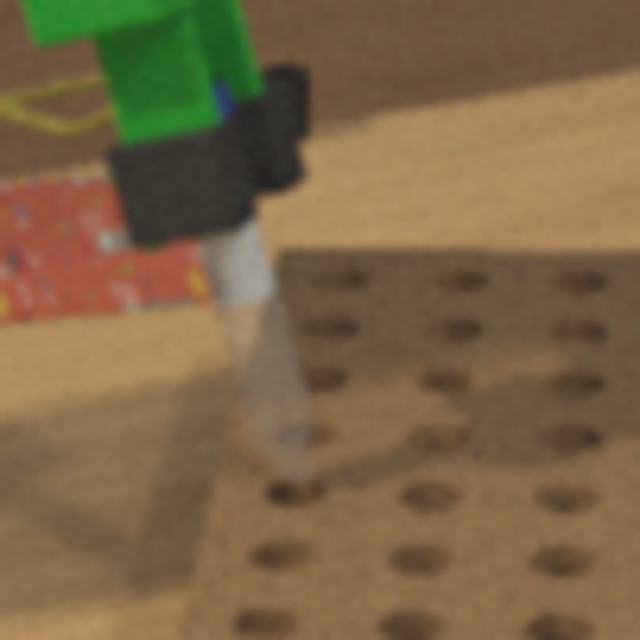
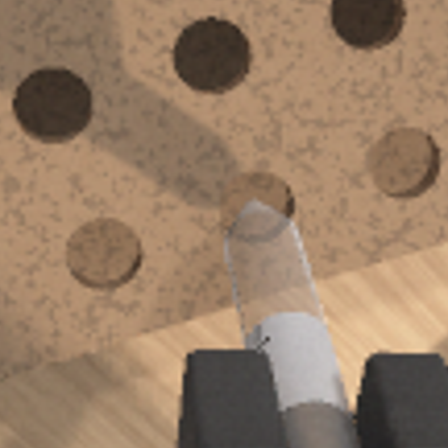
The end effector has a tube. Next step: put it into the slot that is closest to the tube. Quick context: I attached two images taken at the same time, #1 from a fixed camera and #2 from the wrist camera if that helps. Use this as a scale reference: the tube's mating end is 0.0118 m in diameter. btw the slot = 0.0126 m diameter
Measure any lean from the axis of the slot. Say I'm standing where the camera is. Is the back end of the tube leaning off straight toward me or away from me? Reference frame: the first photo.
Away

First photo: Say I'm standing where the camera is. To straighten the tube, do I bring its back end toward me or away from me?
Toward
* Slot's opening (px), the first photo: (294, 493)
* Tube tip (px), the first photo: (298, 483)
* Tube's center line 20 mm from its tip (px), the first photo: (269, 383)
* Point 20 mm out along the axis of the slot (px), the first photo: (291, 395)
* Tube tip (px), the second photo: (252, 207)
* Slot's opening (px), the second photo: (256, 207)
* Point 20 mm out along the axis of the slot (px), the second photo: (283, 241)
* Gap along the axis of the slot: 1.7 mm
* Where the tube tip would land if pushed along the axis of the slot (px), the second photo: (250, 205)
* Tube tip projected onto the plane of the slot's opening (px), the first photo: (298, 491)

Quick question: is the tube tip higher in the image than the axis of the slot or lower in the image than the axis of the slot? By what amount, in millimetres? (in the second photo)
0.4 mm higher

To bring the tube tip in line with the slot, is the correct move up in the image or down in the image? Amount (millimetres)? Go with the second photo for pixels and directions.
0.4 mm down
